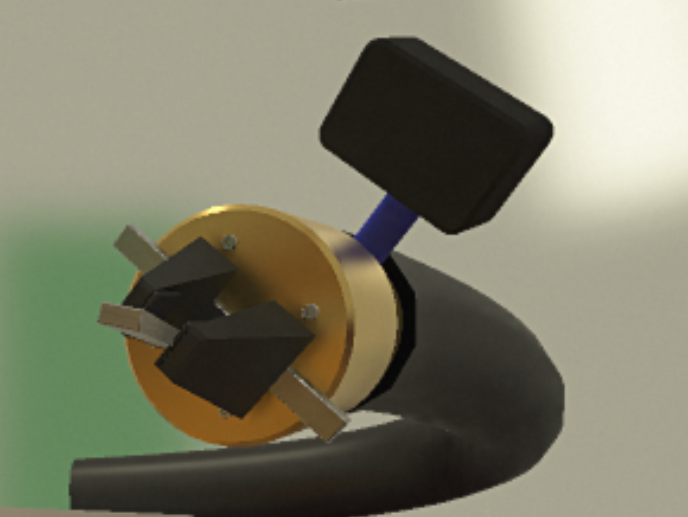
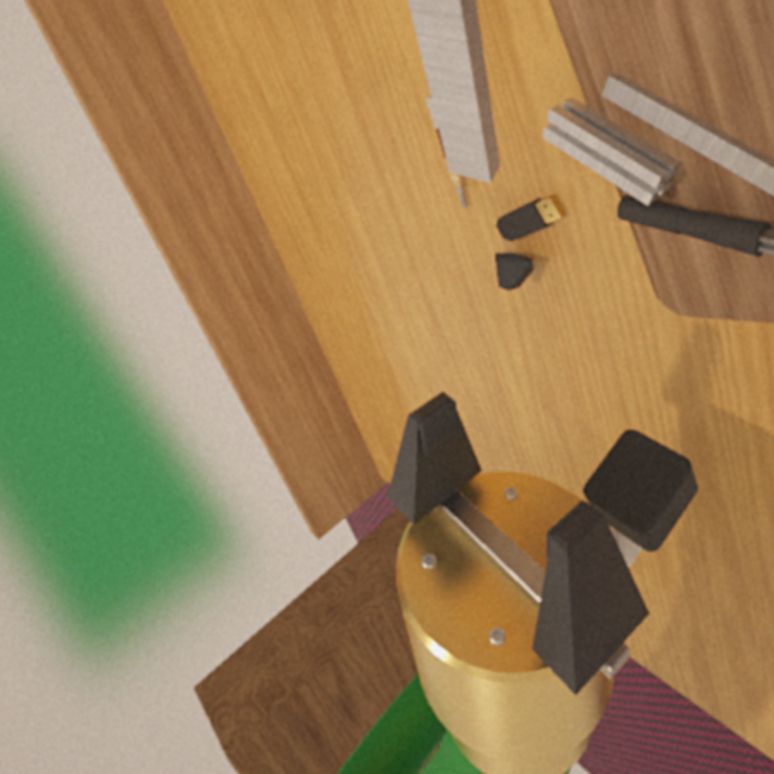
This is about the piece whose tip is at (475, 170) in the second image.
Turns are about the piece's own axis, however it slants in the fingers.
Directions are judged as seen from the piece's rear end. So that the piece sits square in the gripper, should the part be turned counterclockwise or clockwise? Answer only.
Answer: Counterclockwise
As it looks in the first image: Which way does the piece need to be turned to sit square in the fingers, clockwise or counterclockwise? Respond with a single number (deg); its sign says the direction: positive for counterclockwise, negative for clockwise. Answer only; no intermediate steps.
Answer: -30
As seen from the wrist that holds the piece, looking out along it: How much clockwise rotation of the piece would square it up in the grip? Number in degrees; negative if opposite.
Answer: -30
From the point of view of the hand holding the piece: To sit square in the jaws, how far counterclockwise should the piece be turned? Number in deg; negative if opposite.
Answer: 30
